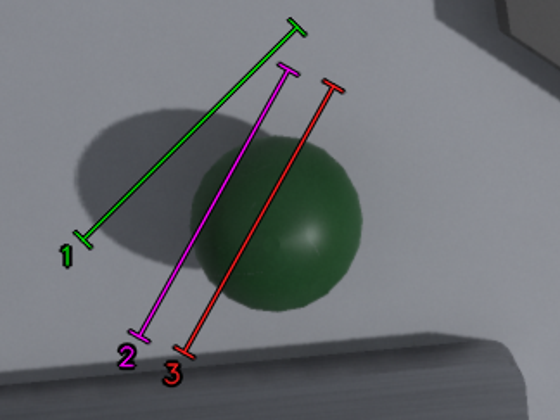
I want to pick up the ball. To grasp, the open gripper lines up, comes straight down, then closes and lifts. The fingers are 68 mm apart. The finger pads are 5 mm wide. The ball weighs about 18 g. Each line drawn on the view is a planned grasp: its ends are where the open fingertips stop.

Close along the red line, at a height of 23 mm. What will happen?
It's held firmly, and lifts cleanly.
